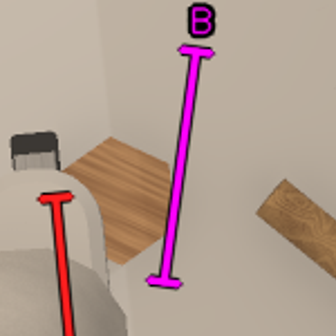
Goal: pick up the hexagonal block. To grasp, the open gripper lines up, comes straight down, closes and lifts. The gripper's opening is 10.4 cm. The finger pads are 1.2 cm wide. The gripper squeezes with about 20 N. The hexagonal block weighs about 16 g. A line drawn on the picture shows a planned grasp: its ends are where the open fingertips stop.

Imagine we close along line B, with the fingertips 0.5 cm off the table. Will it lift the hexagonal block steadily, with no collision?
No
